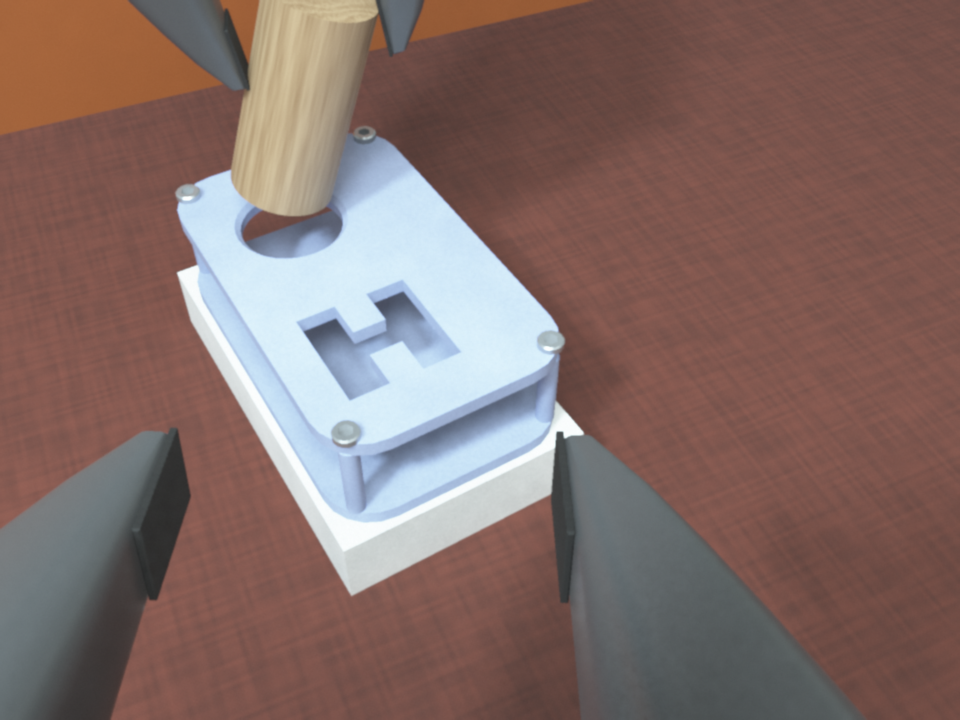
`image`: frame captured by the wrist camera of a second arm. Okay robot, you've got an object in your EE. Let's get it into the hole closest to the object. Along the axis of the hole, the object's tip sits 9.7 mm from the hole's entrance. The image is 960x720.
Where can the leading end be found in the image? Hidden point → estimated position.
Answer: (282,183)
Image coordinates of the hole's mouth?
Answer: (291,221)
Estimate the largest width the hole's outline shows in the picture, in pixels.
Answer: 103
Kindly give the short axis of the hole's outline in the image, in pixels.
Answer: 65
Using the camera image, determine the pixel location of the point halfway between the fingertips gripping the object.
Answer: (318,62)
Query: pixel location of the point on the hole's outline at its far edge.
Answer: (286,190)
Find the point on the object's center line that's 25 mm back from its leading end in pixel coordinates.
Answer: (298,104)
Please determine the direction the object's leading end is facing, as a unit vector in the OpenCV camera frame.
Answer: [-0.30, 0.68, 0.67]
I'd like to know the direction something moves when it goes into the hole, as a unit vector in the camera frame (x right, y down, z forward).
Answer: [0.00, 0.68, 0.74]
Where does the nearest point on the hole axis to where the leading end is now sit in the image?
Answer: (286,192)
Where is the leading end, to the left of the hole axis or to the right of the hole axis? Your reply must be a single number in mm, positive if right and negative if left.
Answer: -0.8
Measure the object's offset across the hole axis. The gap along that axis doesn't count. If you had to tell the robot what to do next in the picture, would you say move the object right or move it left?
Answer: I'd say move it right.
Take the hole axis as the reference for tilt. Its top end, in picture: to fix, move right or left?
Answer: left
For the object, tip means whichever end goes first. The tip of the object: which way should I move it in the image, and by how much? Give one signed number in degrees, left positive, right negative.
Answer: -17°
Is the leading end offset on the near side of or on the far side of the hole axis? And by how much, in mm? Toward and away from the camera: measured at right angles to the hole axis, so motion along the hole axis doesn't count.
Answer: 4.4 mm to the far side
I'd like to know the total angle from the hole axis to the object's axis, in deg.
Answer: 17
